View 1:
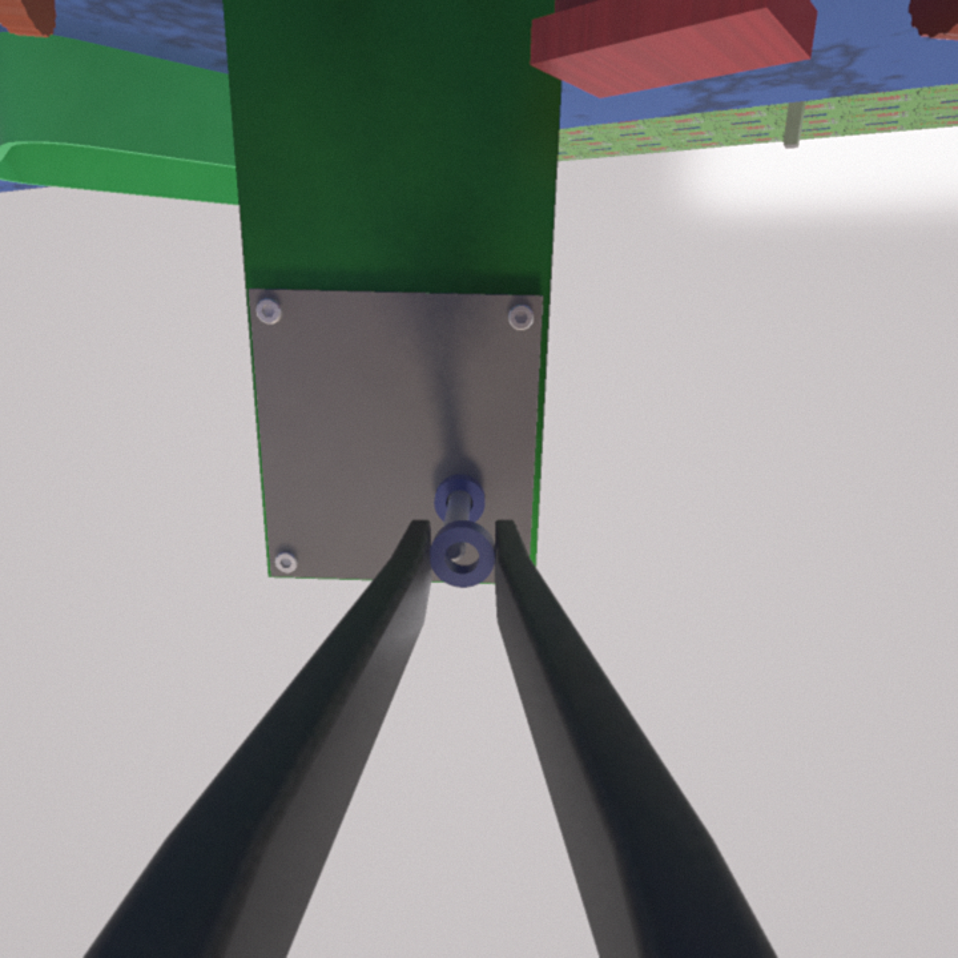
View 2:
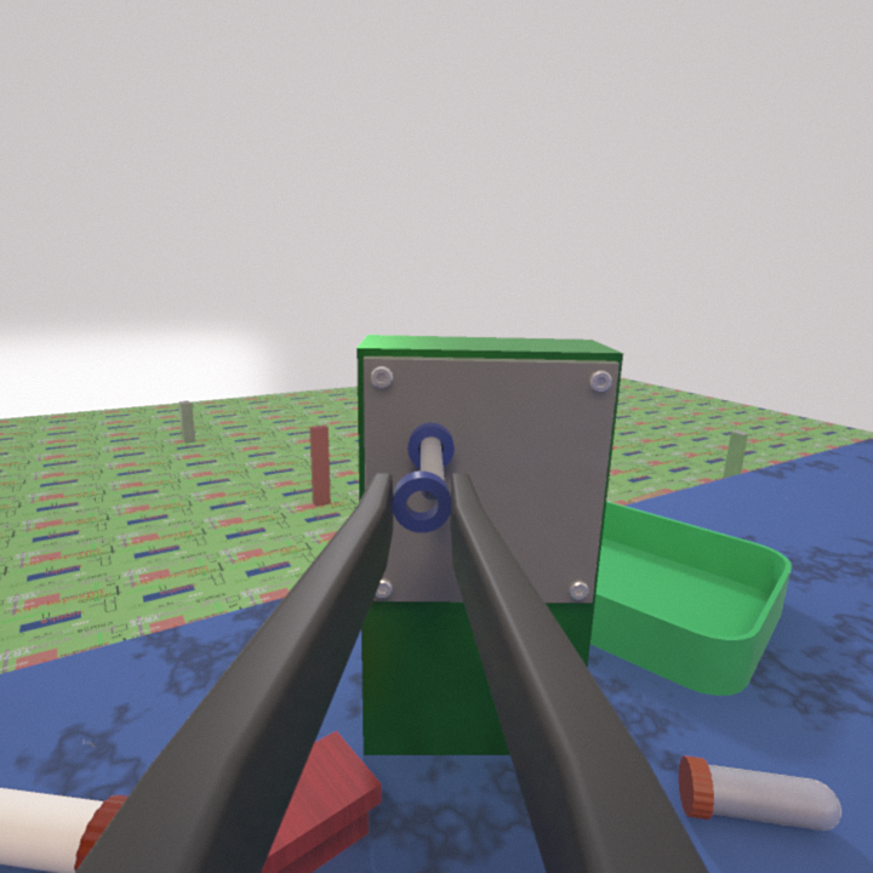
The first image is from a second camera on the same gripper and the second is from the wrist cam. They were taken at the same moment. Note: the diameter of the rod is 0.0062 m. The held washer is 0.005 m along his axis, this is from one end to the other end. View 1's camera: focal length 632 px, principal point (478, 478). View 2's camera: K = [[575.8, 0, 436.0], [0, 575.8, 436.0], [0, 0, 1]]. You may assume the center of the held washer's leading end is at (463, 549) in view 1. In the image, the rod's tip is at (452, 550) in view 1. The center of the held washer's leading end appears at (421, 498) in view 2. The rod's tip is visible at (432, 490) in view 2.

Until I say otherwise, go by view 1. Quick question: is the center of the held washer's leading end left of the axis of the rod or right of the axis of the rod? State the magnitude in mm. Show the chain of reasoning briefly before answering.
Leading end at (463, 549), rod at (452, 550)
Gap along the axis ≈ 2.1 mm
Pushed straight on, it lands at (464, 545)
Its miss has a component of 11.4 px right
Scale that way ≈ 4.39 px/mm
Offset = 11.4 / 4.39 = 2.6 mm
Answer: Right, 2.6 mm
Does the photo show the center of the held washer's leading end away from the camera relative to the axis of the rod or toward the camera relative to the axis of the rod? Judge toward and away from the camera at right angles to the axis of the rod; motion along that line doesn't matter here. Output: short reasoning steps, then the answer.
View 1: leading end at (463, 549), rod at (452, 550)
View 2: leading end at (421, 498), rod at (432, 490)
Let g be the gap along the axis, d the offset away from view 1's camera, and s the offset to the right in view 1
s ≈ 2.6 mm
In view 1 it looks -0.7 mm out along the axis: 0.4 g + 0.92 d - 0.02 s = -0.7
In view 2 it looks 1.8 mm out along the axis: 0.37 g - 0.92 d - 0.16 s = 1.8
Solving: g = 2.0 mm, d = -1.6 mm
Answer: Toward
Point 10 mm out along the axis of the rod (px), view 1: (449, 569)
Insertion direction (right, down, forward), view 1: [0.02, -0.29, 0.96]
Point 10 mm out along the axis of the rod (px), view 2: (433, 506)
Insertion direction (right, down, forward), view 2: [-0.02, -0.28, 0.96]
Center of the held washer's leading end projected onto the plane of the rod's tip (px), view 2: (421, 494)
